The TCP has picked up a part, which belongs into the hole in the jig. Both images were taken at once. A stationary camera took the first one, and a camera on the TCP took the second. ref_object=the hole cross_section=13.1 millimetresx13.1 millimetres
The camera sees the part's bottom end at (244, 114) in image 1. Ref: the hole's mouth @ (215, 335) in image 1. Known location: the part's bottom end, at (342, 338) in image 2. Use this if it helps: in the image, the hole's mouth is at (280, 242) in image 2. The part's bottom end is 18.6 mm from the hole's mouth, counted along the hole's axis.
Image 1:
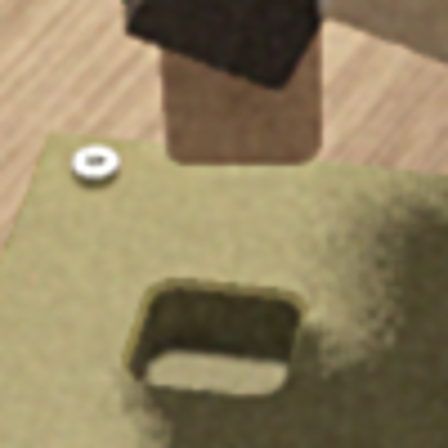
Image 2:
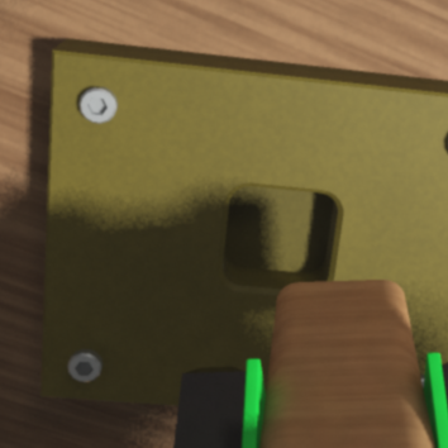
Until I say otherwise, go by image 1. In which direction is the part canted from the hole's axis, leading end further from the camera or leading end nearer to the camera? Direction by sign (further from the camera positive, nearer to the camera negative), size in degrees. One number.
+4
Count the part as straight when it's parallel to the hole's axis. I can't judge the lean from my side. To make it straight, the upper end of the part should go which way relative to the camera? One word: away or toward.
away
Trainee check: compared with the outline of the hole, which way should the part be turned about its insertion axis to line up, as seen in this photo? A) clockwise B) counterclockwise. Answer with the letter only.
A
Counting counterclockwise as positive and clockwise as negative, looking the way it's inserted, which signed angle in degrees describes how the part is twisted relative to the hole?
10°
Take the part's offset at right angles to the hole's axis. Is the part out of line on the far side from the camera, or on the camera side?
On the far side from the camera, 5.6 mm.
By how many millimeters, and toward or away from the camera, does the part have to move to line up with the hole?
5.6 mm toward the camera.
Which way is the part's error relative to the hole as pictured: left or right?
Right
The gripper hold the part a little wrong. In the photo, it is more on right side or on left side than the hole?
Right side
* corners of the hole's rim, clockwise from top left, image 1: (155, 278), (306, 295), (276, 393), (122, 375)
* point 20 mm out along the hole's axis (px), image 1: (208, 142)
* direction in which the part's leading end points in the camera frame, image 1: [0.02, 0.65, 0.76]
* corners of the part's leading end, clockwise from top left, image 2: (275, 283), (404, 278), (406, 391), (282, 395)
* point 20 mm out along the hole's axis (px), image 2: (284, 325)
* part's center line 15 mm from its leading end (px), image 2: (346, 431)
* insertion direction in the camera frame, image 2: [-0.06, -0.30, 0.95]
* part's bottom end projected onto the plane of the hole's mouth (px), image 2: (327, 259)
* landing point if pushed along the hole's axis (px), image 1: (249, 293)
